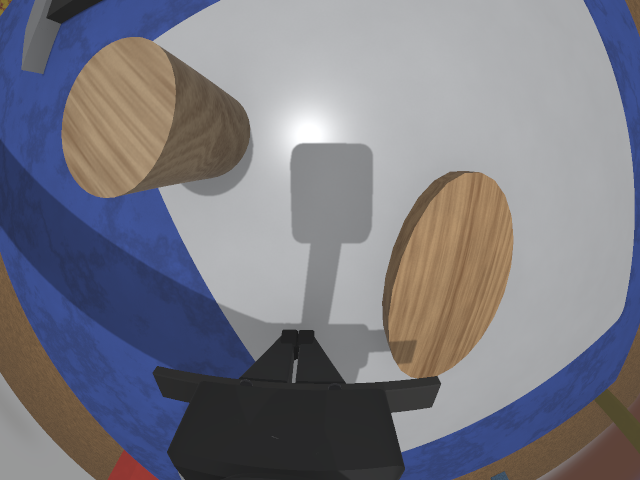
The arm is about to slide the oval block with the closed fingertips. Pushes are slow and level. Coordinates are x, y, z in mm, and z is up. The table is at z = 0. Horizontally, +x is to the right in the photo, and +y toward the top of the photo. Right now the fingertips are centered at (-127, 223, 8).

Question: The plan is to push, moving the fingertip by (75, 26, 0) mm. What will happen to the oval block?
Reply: It slides along with almost no turn.
